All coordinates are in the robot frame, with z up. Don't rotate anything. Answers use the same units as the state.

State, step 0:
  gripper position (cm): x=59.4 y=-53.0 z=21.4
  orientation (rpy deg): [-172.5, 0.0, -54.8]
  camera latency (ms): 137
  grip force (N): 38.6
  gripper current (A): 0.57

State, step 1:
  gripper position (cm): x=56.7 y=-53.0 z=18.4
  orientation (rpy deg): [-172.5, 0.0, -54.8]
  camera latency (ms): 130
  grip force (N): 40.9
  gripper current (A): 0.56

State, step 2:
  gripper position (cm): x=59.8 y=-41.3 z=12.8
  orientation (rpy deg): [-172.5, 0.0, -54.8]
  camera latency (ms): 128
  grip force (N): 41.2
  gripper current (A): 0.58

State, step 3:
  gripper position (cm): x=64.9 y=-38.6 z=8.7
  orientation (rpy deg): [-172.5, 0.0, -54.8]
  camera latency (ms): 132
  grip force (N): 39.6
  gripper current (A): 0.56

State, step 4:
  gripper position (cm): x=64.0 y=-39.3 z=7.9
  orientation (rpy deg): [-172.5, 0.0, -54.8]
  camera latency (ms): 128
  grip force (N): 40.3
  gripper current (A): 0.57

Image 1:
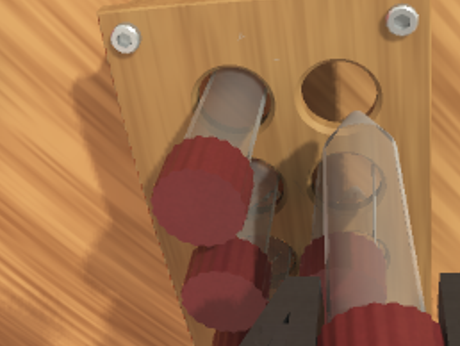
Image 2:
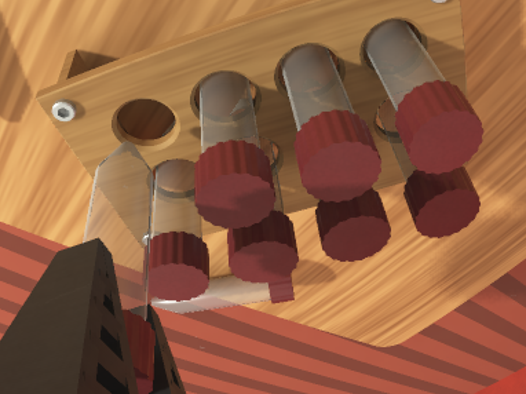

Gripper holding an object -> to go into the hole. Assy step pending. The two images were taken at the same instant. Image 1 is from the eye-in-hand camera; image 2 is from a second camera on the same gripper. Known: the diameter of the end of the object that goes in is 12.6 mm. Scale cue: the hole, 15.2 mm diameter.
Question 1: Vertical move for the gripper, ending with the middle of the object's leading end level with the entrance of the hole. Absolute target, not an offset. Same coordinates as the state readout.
x=64.0 y=-39.3 z=6.8
